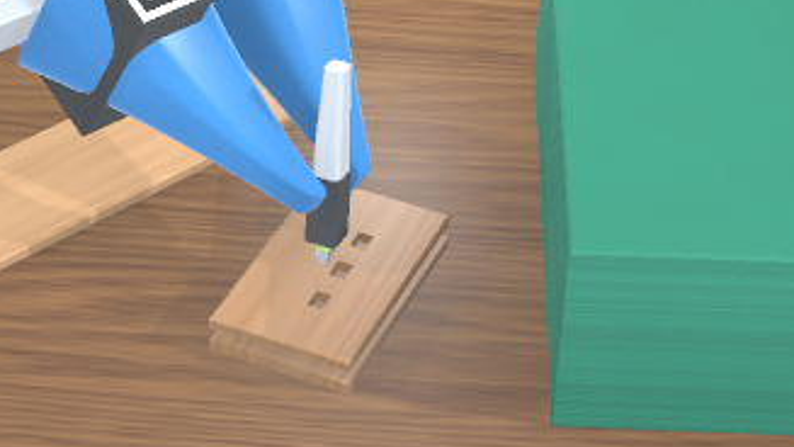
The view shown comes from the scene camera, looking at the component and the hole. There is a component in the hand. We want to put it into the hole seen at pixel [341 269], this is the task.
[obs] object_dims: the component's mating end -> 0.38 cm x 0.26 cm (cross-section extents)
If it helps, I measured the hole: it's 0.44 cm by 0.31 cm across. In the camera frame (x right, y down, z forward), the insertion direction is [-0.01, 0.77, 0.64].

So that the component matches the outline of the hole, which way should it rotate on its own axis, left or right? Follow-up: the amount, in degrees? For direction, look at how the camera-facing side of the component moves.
Can't tell exactly from this view: somewhere between 9° left and 35° right. I'd look again from closer, or from another side.
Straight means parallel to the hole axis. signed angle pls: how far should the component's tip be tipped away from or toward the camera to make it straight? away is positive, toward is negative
+7°
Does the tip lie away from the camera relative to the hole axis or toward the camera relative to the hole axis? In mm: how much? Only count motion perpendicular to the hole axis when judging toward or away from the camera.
away, 1.4 mm
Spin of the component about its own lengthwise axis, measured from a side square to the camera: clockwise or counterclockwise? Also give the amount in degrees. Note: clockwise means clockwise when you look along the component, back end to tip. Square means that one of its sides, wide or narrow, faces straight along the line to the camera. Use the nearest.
Unclear from this view: somewhere between 33° clockwise and 11° counterclockwise. A closer look or another angle would help.
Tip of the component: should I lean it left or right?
Right.
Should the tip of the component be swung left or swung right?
It should be swung right.
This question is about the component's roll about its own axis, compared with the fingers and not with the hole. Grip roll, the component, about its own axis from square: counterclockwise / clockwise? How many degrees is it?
Hard to tell from this view: somewhere between 17° counterclockwise and 60° counterclockwise. A closer look or another angle would help.
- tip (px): (324, 261)
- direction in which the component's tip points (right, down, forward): [-0.05, 0.84, 0.53]
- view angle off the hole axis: 50°
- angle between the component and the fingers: 58°
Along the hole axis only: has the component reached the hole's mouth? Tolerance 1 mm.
yes
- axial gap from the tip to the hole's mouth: 0.7 mm
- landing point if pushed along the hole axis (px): (324, 264)
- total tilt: 8°
